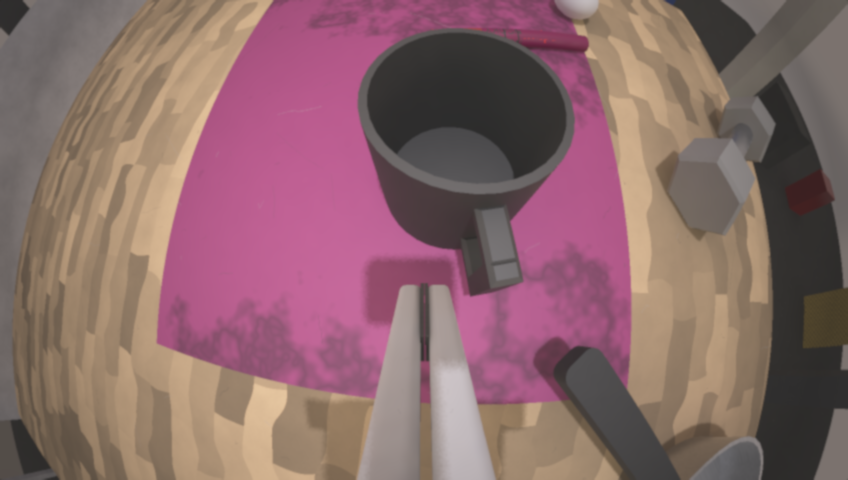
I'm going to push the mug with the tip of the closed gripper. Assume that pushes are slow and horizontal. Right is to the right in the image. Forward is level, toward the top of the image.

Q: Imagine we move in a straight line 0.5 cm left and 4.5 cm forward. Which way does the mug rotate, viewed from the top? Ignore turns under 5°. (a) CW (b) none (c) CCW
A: a
